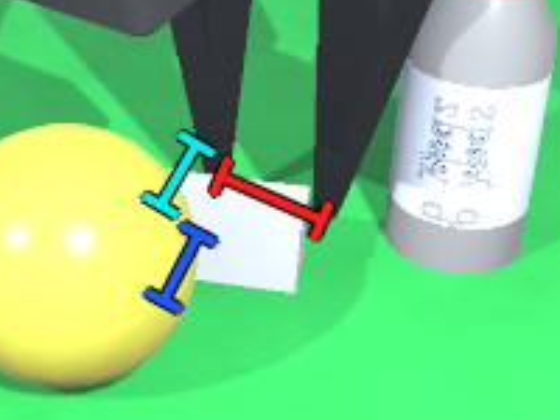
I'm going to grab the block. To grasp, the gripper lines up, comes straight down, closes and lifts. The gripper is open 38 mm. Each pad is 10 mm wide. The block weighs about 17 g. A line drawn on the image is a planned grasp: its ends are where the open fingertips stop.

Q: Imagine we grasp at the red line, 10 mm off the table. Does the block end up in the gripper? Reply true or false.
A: false
